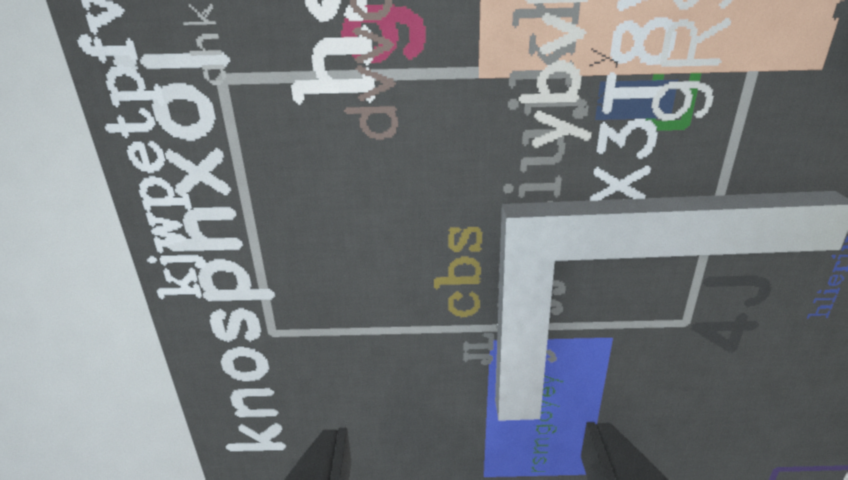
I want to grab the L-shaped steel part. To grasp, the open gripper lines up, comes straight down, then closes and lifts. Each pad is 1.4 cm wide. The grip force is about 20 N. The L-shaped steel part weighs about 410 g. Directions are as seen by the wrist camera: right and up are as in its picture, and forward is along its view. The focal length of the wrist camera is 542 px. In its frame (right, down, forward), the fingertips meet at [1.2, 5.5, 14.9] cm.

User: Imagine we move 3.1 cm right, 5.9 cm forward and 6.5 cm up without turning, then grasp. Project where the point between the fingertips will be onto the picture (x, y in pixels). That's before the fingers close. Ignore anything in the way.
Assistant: [533, 215]

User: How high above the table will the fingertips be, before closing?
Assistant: 0.8 cm

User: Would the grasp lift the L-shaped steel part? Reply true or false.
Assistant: false
